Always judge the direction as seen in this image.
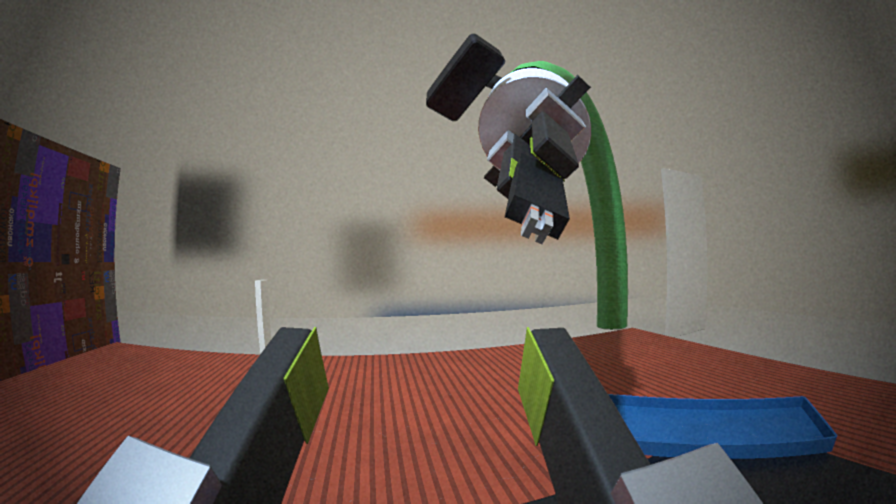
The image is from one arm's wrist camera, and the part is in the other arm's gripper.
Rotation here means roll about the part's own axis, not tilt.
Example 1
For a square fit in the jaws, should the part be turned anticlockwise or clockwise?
Clockwise

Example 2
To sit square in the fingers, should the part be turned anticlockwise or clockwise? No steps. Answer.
Clockwise
